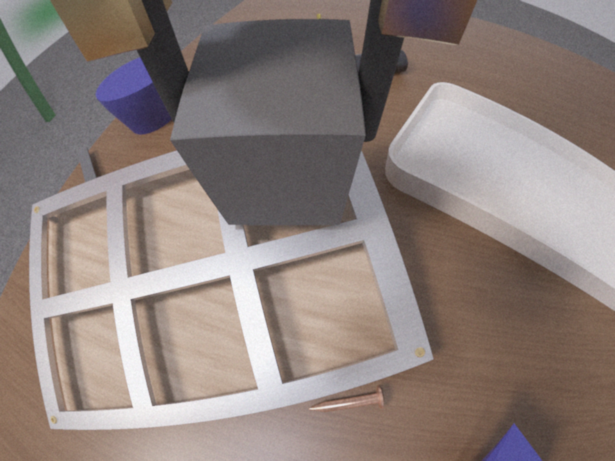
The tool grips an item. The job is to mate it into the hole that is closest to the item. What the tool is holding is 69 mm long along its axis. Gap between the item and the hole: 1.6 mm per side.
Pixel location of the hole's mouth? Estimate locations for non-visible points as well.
(289, 183)
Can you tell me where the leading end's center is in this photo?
(284, 175)
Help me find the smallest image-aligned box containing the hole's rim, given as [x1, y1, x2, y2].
[228, 130, 357, 247]
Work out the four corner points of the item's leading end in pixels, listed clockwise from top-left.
(238, 133), (335, 132), (339, 225), (228, 225)
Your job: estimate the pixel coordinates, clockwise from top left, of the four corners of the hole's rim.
(228, 152), (325, 130), (357, 219), (247, 247)
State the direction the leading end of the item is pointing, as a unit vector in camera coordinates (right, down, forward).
[0.00, 0.31, 0.95]
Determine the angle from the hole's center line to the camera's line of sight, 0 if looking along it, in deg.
27 deg
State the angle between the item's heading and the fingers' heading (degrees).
2 deg
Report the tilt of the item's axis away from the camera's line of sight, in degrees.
28 deg
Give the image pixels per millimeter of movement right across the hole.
2.0
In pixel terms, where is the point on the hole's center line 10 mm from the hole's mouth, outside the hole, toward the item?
(288, 173)
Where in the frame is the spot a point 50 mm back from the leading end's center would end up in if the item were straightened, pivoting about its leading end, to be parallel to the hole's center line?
(276, 105)
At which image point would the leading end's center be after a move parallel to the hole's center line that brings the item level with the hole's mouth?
(285, 181)
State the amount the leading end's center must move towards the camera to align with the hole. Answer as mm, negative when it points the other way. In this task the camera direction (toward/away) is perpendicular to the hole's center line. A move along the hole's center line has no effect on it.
1.0
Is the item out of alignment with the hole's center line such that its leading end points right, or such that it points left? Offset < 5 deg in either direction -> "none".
none
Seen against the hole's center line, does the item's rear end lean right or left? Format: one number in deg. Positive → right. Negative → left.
-1
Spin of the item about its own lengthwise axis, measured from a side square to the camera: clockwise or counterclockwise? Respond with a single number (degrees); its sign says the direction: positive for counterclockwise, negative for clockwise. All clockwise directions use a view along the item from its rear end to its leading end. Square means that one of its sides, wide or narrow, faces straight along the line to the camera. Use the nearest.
-9
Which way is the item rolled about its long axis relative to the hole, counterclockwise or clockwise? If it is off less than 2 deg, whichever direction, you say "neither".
Clockwise
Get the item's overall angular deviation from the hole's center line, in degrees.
1 deg
